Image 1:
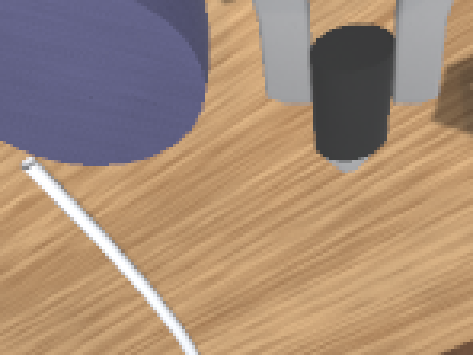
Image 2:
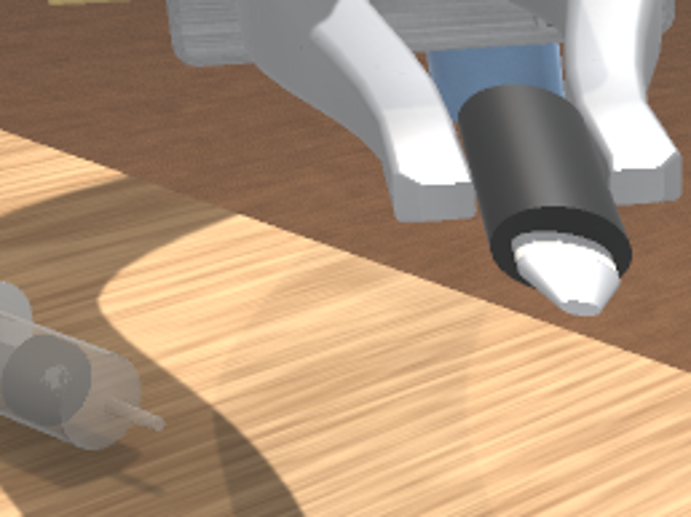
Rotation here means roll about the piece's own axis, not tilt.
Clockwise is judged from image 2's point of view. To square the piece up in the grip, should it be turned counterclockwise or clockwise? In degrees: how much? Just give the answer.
Counterclockwise, 16 deg

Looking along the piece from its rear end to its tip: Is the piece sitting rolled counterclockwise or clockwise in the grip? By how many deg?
Counterclockwise, 16 deg

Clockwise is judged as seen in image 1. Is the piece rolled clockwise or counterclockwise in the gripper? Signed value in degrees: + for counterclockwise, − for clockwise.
+16

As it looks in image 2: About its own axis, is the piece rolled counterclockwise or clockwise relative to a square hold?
Clockwise
